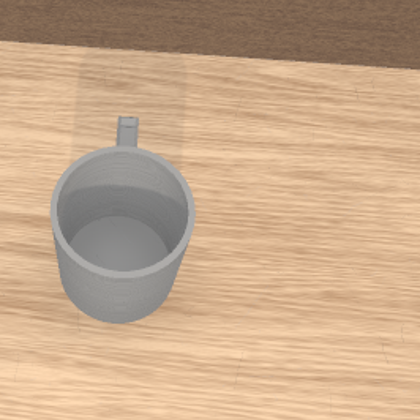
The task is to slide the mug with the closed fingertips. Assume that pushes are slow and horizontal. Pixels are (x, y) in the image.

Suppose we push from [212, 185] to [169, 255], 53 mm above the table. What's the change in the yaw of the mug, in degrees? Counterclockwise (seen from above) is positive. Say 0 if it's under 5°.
-42
